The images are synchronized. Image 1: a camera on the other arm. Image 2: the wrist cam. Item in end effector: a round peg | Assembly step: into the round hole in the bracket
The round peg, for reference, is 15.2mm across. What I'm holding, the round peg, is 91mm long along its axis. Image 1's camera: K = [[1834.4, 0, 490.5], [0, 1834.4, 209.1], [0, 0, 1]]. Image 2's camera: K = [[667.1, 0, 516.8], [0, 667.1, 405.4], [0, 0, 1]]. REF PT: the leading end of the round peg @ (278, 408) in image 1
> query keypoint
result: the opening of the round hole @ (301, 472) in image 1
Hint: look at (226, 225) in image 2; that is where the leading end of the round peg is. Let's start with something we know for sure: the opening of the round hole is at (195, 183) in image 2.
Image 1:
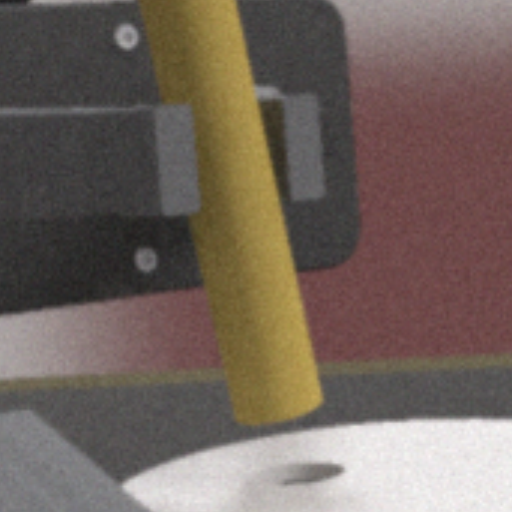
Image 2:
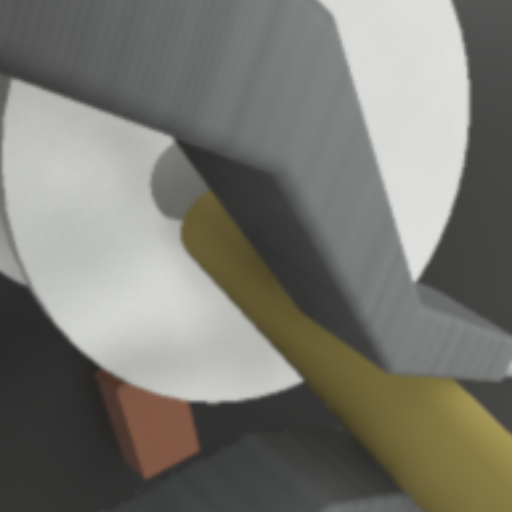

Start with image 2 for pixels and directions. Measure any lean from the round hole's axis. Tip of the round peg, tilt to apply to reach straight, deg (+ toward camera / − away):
-3°

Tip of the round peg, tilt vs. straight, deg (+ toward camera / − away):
3°

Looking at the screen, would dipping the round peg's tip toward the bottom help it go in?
Yes

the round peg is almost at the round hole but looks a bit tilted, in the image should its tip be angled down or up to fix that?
its tip should be angled down.
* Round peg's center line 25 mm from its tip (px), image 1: (247, 269)
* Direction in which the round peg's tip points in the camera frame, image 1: [0.19, 0.96, 0.21]
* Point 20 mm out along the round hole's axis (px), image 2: (270, 230)
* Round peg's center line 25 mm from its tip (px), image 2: (317, 318)
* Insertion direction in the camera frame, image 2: [-0.77, -0.50, 0.39]
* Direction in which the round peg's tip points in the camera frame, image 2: [-0.69, -0.65, 0.34]
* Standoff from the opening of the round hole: 12 mm
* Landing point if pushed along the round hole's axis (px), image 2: (184, 198)
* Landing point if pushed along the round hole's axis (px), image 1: (283, 475)
